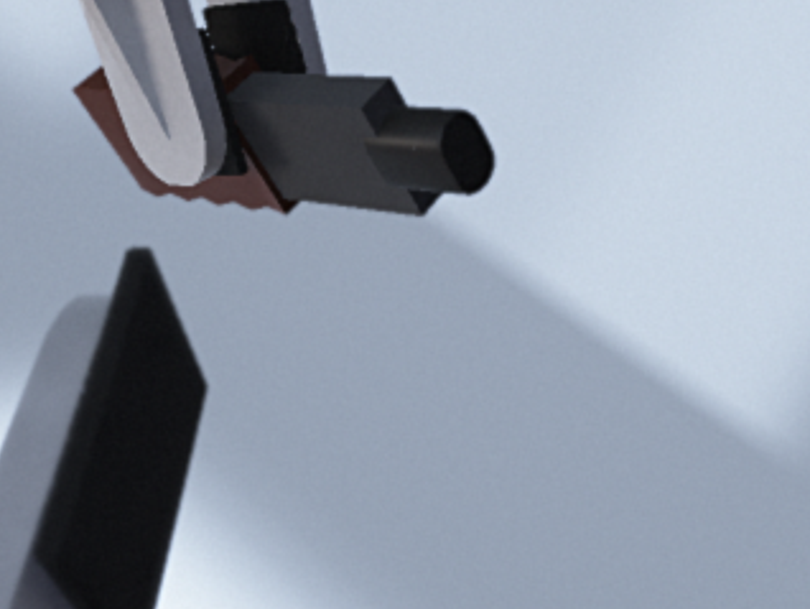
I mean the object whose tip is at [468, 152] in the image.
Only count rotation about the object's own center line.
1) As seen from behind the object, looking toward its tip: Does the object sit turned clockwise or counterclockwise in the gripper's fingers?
Clockwise
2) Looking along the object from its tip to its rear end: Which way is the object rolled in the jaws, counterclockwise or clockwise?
Counterclockwise
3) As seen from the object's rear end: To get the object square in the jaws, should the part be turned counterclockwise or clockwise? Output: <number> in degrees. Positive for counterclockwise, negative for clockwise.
19
